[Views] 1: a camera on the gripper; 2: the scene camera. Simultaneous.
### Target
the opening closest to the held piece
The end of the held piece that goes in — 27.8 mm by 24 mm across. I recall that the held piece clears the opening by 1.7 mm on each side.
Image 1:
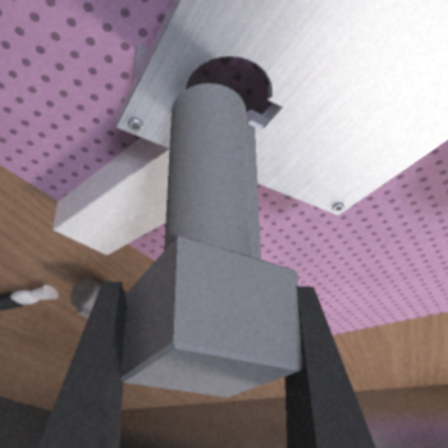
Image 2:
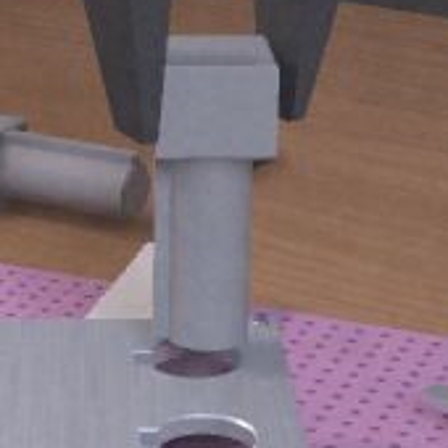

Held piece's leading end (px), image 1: (208, 112)
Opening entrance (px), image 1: (227, 96)
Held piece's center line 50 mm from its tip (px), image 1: (207, 245)
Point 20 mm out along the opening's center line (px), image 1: (227, 144)
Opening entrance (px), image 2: (194, 357)
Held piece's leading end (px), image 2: (206, 337)
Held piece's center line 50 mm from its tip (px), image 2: (210, 177)
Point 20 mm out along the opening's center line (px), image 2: (195, 294)
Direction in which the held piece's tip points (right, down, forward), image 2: [0.00, 0.94, 0.35]
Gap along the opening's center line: 4.1 mm
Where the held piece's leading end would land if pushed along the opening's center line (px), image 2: (206, 350)
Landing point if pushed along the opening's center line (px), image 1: (208, 103)

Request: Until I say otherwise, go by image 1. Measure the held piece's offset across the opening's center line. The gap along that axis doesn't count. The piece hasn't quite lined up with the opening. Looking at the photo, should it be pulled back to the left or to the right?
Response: It should be pulled back to the right.

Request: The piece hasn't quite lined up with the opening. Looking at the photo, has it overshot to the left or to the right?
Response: It has overshot to the left.

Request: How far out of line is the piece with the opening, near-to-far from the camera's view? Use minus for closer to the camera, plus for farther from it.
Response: +2.4 mm

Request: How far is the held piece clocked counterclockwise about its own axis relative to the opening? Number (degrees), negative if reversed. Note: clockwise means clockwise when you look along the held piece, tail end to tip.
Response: 1

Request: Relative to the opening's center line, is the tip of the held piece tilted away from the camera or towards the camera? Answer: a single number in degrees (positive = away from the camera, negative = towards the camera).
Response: 0

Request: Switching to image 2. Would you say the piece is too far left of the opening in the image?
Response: No
